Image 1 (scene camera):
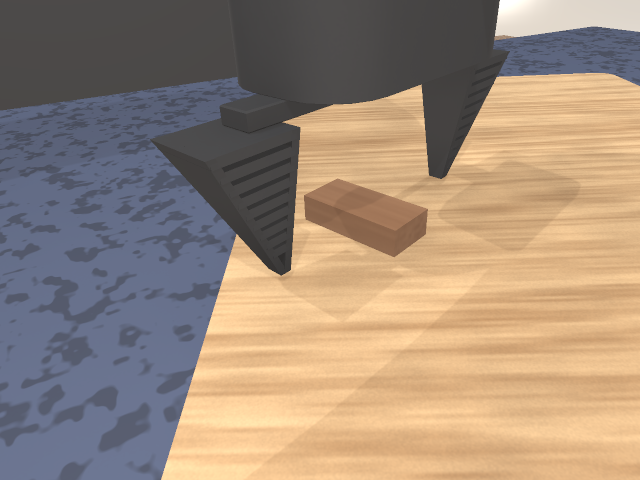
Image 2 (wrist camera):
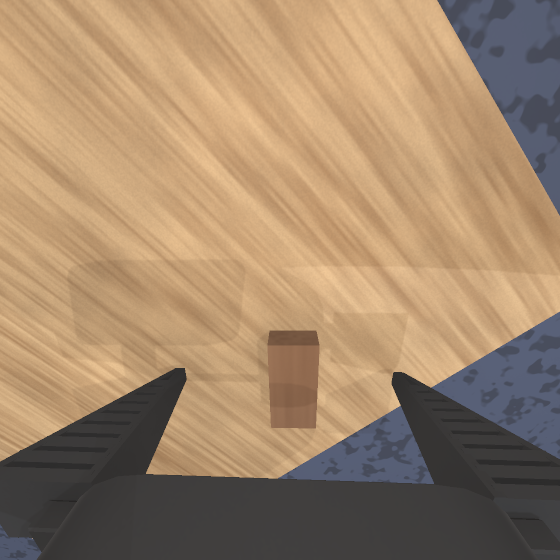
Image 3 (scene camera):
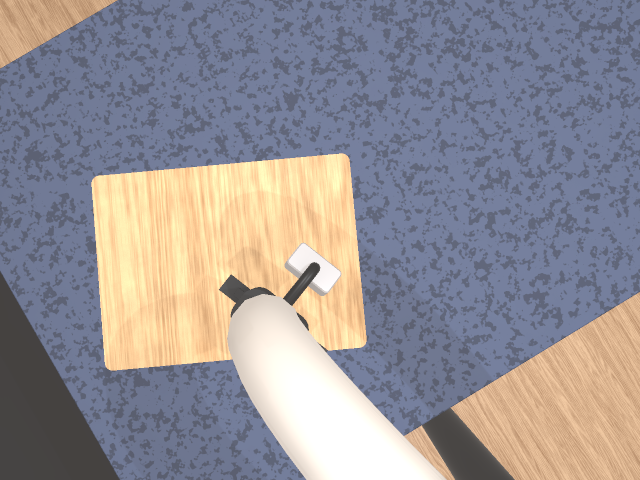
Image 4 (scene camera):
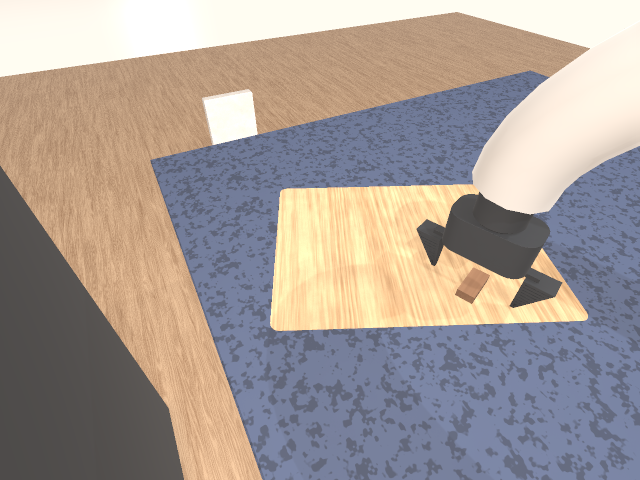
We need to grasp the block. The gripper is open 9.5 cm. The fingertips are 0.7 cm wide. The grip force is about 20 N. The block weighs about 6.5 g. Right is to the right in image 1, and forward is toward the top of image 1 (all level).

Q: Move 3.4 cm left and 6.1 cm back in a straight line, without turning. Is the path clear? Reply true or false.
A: false
